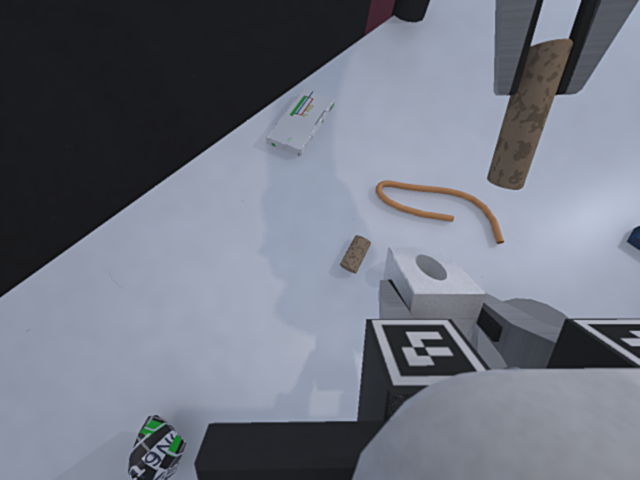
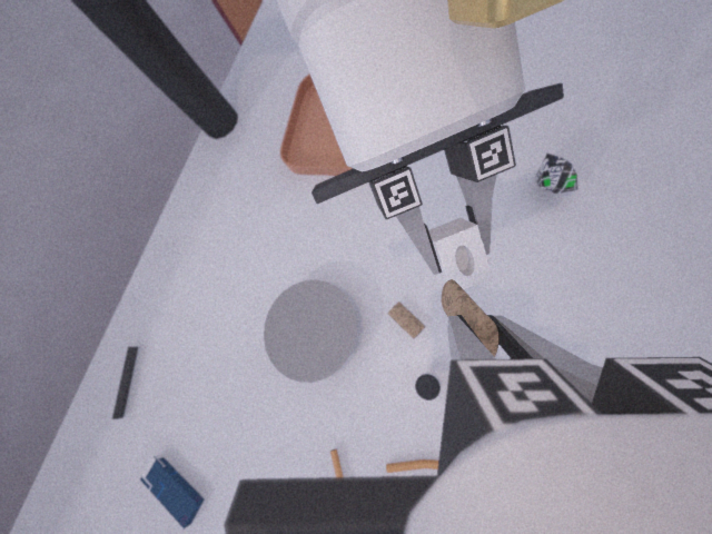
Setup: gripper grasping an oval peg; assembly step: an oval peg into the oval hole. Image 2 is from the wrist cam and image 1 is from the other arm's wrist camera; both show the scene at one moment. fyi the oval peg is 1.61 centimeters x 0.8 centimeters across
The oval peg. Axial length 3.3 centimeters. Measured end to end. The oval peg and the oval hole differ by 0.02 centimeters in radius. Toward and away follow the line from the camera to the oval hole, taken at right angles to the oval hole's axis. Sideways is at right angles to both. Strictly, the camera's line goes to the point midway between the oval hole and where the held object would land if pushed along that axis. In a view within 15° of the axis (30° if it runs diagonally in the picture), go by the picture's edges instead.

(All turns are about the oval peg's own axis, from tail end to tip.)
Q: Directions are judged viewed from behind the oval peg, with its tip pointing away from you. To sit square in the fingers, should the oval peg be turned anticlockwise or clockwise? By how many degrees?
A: 7 deg clockwise
